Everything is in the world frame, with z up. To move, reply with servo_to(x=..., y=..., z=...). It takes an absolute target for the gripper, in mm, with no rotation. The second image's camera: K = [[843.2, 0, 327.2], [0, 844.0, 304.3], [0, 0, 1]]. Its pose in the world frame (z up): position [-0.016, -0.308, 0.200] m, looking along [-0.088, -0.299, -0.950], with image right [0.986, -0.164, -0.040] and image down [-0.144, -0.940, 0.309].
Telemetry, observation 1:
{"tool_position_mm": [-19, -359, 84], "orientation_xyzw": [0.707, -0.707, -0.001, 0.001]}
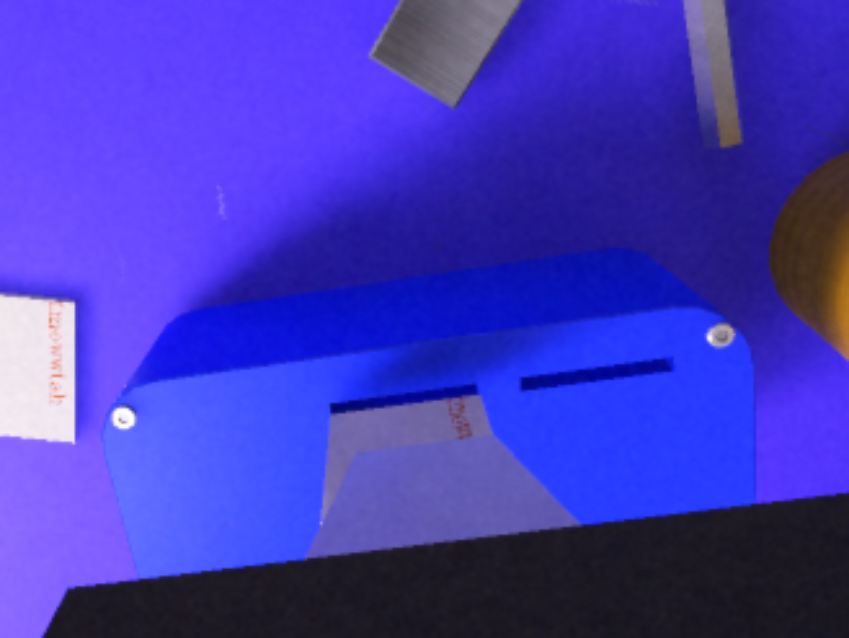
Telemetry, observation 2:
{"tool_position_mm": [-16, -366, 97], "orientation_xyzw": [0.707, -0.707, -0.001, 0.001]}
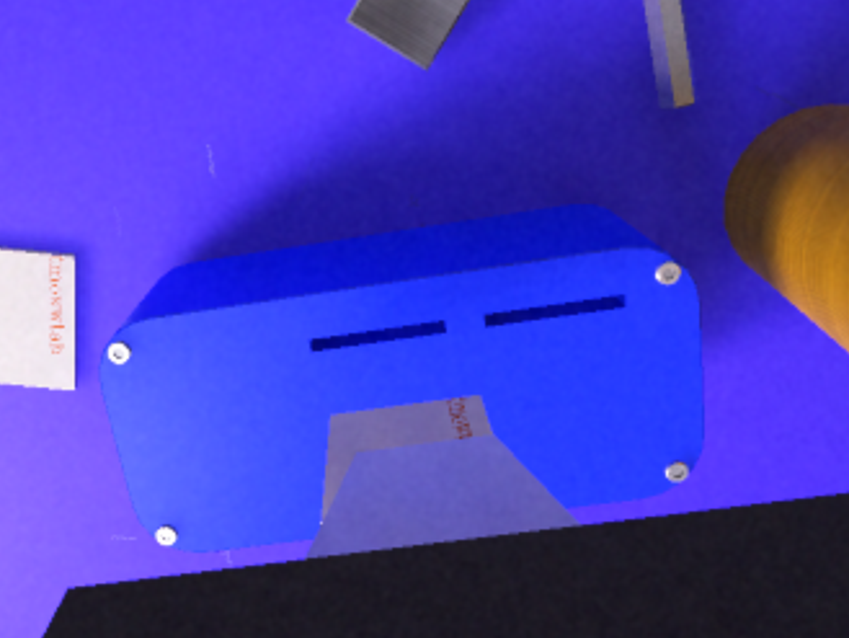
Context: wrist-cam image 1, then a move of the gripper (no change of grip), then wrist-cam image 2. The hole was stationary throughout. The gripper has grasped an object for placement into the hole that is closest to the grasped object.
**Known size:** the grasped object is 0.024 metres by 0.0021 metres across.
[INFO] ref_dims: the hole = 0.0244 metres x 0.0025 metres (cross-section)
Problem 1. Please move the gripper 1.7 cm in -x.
servo_to(x=-33, y=-366, z=97)
